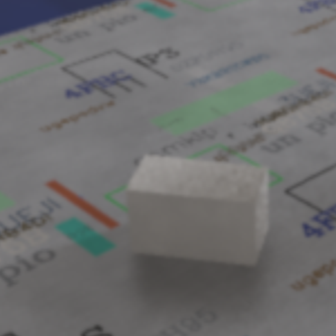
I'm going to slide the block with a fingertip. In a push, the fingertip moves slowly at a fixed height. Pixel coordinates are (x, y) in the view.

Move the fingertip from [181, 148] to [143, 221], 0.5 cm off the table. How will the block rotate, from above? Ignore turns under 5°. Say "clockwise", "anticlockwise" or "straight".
anticlockwise
